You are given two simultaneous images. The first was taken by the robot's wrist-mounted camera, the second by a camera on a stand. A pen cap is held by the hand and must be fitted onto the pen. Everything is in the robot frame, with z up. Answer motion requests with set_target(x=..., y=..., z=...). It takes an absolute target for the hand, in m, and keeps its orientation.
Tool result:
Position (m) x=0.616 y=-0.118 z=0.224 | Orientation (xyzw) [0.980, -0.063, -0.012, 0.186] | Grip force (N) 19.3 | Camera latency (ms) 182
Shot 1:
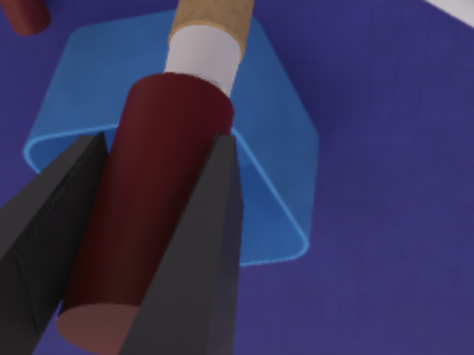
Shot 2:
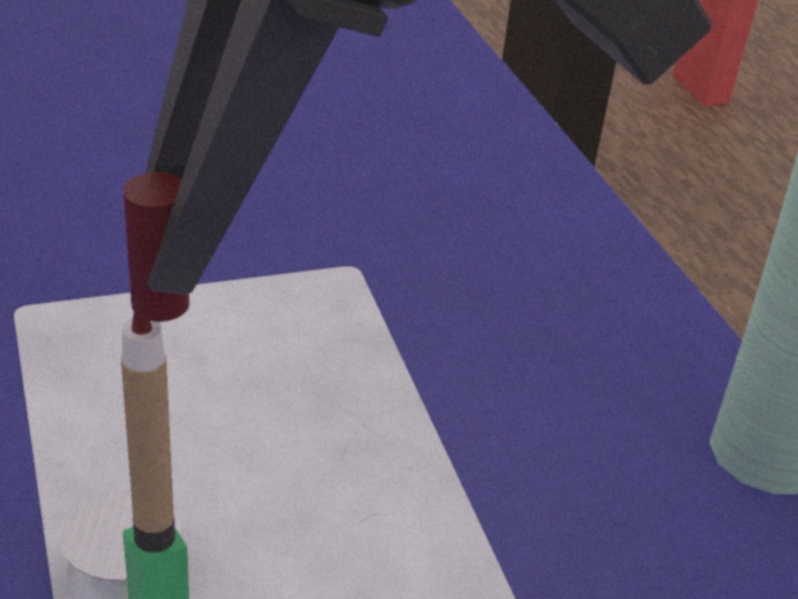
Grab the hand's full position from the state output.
x=0.616 y=-0.118 z=0.224
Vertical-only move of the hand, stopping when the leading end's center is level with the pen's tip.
set_target(x=0.616, y=-0.118, z=0.224)
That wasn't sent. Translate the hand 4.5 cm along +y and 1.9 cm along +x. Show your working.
Now at x=0.616 y=-0.118 z=0.224
Move by x=0.019 y=0.045 z=0.000
x: 0.616 + 0.019 = 0.635
y: -0.118 + 0.045 = -0.073
z: 0.224 + 0.000 = 0.224
=> set_target(x=0.635, y=-0.073, z=0.224)
